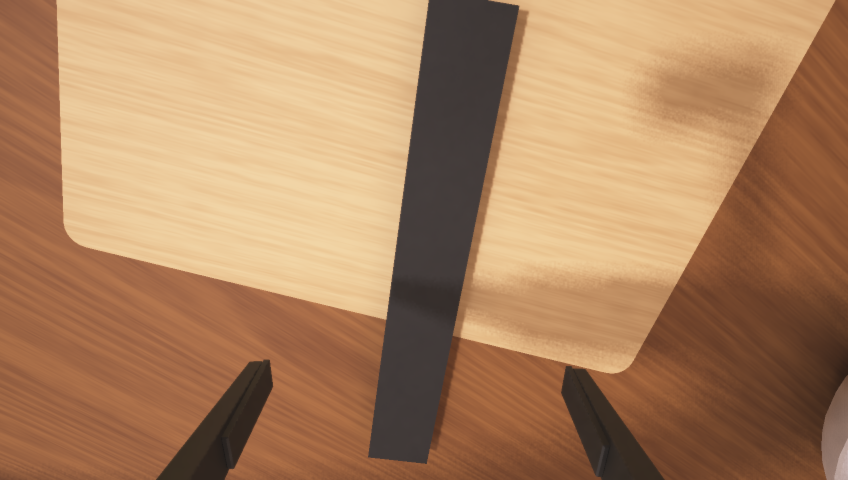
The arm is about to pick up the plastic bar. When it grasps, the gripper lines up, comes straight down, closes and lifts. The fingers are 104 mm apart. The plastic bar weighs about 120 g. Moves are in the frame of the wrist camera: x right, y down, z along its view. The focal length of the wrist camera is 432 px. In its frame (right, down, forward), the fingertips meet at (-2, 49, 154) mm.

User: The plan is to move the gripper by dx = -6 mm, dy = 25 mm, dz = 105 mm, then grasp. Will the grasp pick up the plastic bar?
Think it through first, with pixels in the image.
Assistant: Open fingertips: (324, 360) and (497, 364)
Their height above the table: 7 mm
Way in: clear.
The fingers overlap it by 6 mm from their tips.
Width at the pads: 39 mm
Once gripped, the pads press on it about 5° from head-on.
Weight: about 120 g
Center of mass: (427, 273), 60 mm horizontally from the middle of where it's gripped
The pads can hold that.
Answer: Yes

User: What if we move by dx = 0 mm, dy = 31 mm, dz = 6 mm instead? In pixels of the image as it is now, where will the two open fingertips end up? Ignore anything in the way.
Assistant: (277, 452) and (557, 458)

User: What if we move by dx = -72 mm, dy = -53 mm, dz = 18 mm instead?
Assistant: (106, 225) and (367, 232)
